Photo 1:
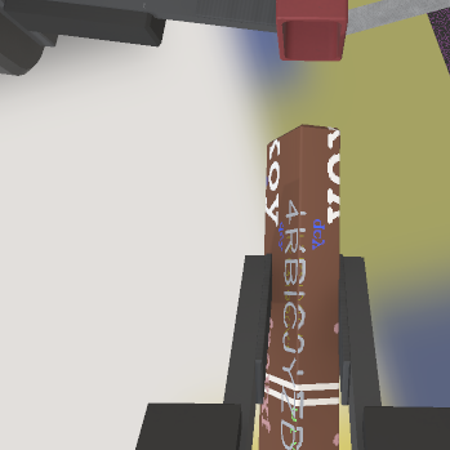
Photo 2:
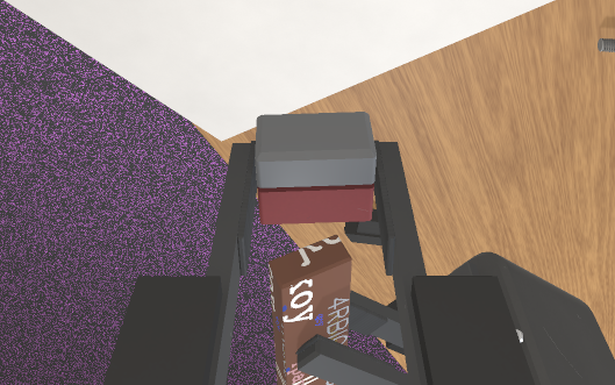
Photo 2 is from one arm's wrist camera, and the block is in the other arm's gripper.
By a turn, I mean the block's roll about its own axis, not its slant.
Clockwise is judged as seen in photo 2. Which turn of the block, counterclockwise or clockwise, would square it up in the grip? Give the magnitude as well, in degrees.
23° clockwise
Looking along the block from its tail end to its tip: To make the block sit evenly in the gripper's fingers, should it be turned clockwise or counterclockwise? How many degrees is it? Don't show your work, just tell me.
23° counterclockwise
